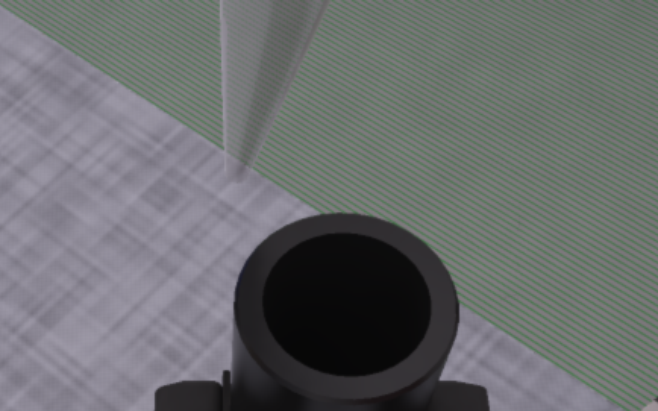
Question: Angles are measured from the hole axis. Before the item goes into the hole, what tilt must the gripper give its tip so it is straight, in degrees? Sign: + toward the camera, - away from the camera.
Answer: +6.9°
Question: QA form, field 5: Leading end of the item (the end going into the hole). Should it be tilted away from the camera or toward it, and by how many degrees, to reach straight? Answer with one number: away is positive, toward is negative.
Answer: -6.9°
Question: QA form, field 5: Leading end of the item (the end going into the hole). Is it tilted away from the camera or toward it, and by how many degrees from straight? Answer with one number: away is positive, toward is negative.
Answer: 6.9°
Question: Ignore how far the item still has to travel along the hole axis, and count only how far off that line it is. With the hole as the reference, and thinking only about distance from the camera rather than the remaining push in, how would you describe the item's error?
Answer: Further from the camera than the target
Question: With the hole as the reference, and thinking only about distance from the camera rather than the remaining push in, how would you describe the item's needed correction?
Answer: Closer to the camera
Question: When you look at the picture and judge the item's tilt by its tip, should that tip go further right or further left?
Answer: The tip should go further right.
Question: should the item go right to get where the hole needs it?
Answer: yes
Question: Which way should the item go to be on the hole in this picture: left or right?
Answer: right
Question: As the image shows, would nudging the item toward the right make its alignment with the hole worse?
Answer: No
